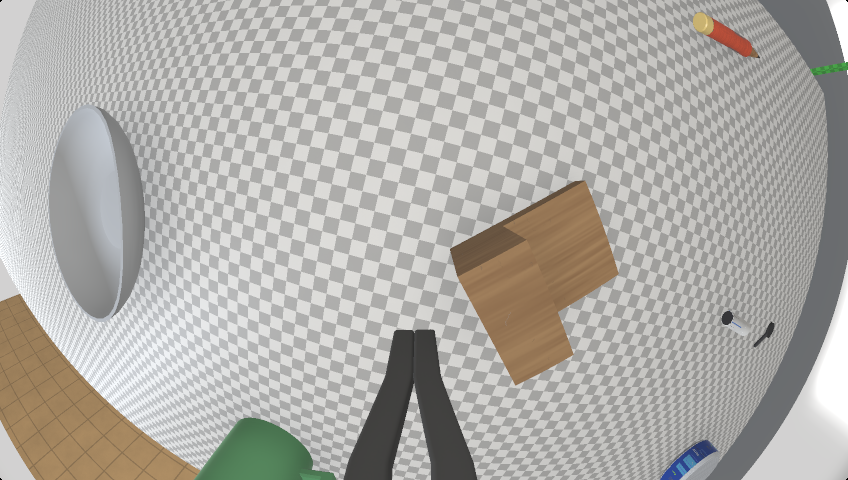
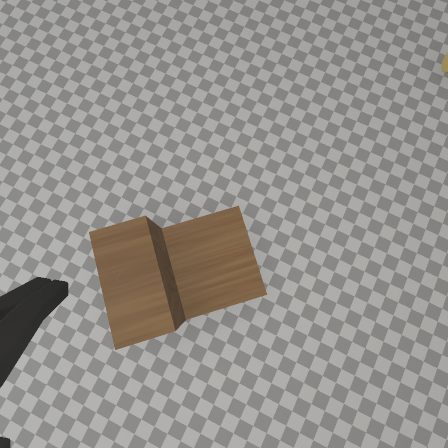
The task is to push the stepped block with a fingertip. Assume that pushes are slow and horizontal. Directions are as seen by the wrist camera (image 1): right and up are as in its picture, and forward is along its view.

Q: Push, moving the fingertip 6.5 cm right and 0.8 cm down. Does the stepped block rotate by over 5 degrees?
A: Yes

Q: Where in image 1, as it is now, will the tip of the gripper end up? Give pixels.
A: (549, 346)

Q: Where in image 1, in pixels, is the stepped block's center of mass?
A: (526, 282)

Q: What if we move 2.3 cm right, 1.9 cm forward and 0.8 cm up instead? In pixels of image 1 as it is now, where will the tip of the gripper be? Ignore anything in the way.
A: (460, 309)

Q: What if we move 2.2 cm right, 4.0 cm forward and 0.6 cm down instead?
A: (453, 323)

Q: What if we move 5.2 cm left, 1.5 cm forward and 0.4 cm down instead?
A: (316, 330)

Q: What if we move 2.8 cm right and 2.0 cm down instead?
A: (475, 374)

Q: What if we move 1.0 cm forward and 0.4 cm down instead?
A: (415, 337)
